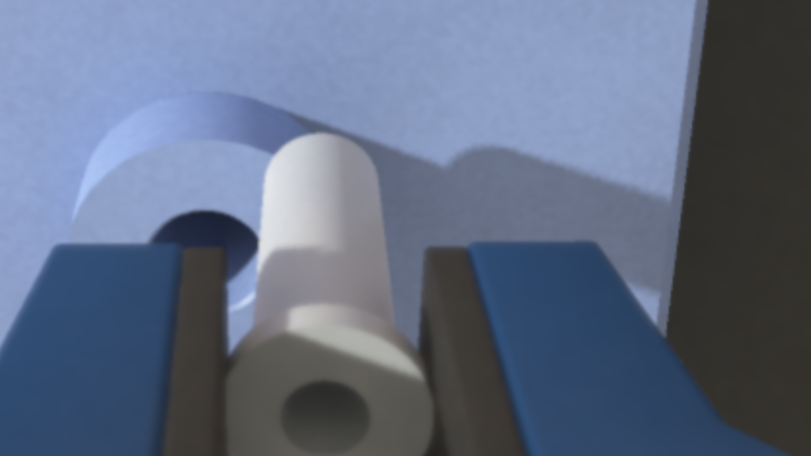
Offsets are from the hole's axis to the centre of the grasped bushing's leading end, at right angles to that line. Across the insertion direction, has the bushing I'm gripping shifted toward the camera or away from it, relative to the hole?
It has shifted toward the camera.
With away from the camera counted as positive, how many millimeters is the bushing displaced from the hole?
-6.8 mm
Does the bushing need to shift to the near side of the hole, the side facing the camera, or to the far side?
far
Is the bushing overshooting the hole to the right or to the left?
right
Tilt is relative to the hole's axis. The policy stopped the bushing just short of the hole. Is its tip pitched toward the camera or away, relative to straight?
Its tip is pitched away from the camera.
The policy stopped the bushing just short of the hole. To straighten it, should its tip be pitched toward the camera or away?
Its tip should be pitched toward the camera.
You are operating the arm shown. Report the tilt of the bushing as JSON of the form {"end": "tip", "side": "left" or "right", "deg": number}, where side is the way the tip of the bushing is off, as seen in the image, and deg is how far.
{"end": "tip", "side": "right", "deg": 2}
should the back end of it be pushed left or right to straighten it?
right
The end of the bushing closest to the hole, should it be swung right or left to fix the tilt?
It should be swung left.
